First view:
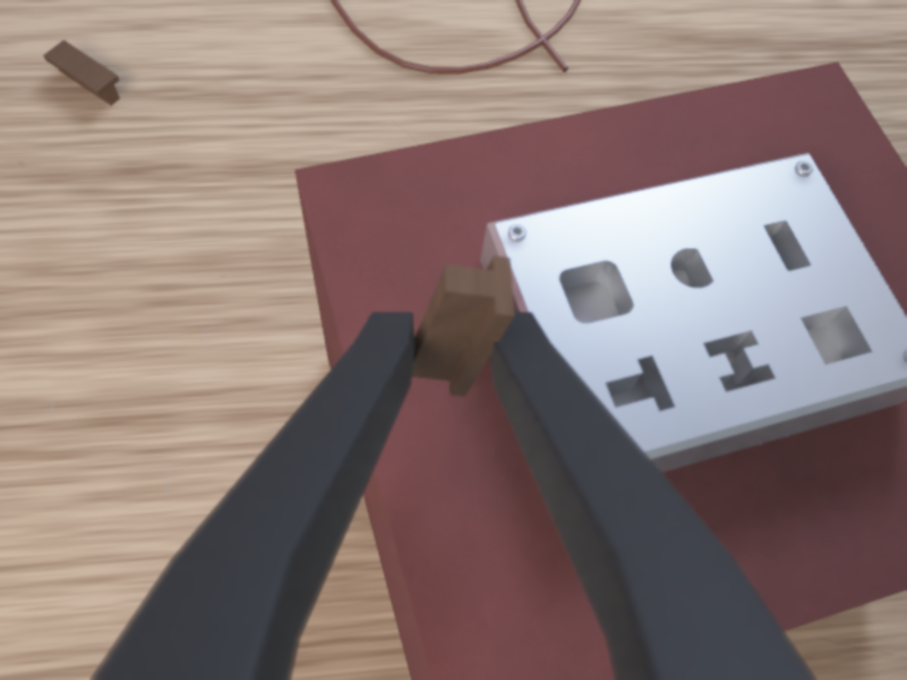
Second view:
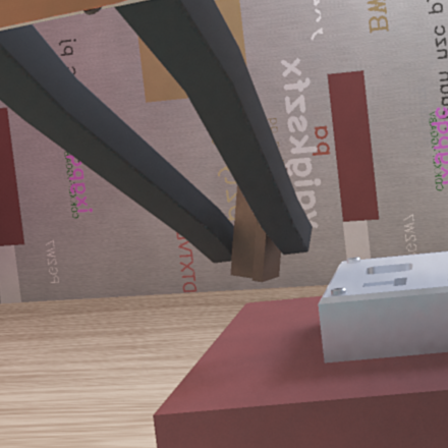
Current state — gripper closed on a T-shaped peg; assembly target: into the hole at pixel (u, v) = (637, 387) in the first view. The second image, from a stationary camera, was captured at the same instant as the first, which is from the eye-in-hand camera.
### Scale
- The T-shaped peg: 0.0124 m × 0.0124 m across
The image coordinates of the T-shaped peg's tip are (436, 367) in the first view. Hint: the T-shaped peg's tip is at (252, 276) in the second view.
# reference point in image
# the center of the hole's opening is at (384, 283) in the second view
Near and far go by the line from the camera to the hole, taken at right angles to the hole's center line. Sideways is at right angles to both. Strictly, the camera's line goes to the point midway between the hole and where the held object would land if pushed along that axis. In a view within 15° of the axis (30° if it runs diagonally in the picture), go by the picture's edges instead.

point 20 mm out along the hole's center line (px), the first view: (664, 348)
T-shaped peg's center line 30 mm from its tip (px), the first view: (473, 293)
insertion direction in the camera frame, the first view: [-0.06, 0.44, 0.90]
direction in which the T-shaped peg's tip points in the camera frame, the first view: [-0.24, 0.48, 0.85]
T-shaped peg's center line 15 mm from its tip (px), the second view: (256, 228)
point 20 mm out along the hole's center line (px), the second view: (377, 215)
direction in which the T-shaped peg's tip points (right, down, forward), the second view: [-0.08, 0.99, 0.09]
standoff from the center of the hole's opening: 3.1 mm
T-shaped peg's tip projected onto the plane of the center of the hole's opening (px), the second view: (253, 286)
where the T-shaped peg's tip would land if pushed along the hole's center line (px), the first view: (435, 373)

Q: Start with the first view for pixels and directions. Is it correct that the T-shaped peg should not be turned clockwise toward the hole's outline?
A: Yes

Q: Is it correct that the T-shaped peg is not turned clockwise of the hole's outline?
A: No

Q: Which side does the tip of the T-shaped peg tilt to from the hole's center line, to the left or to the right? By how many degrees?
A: left, 8.2°

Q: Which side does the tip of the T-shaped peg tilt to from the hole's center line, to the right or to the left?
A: left

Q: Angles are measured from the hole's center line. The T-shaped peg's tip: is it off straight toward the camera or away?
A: Toward, by 7.0°.

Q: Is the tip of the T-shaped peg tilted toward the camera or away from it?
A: toward

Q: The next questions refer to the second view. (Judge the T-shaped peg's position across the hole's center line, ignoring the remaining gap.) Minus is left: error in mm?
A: -39.2 mm

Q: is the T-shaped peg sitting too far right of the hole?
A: no
